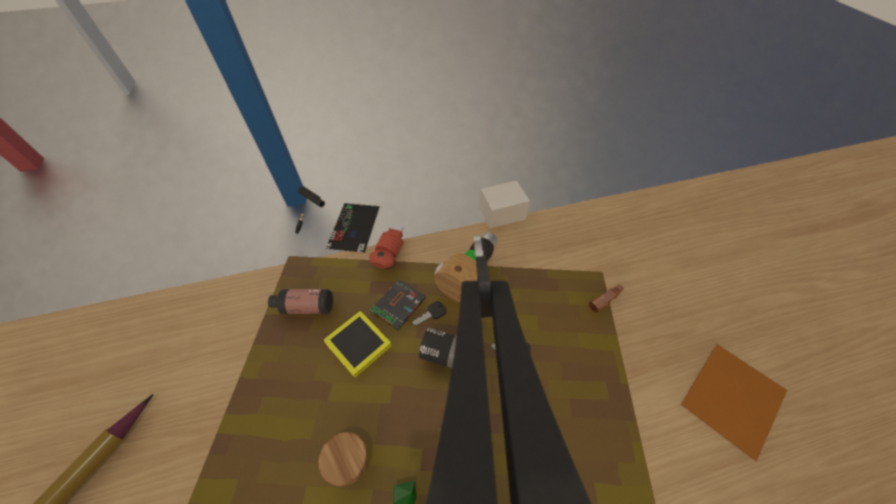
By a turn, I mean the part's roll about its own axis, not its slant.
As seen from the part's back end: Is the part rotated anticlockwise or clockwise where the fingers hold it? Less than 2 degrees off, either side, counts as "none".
Anticlockwise

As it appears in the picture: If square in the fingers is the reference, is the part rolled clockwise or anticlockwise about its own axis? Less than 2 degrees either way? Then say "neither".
Anticlockwise
